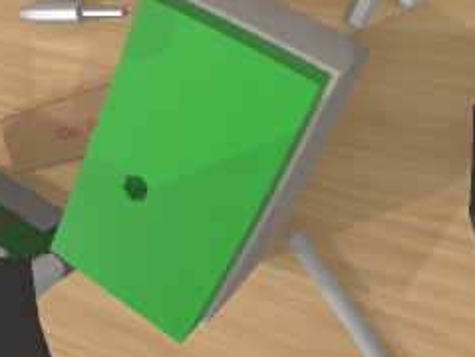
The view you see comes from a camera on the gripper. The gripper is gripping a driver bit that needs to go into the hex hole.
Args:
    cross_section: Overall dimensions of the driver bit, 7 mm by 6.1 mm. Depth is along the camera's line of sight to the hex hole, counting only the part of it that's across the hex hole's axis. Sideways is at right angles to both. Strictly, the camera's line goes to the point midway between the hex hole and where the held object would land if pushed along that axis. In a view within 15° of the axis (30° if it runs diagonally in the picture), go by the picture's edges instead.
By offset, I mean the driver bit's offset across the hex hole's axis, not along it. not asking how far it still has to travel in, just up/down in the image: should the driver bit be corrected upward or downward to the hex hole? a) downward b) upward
b
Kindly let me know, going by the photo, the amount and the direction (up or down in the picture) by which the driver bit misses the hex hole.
Down, 5.2 mm
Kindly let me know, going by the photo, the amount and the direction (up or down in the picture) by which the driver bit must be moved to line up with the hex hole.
Up, 5.2 mm
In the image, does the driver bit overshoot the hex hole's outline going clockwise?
No.
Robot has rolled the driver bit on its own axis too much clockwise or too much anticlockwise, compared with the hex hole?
anticlockwise
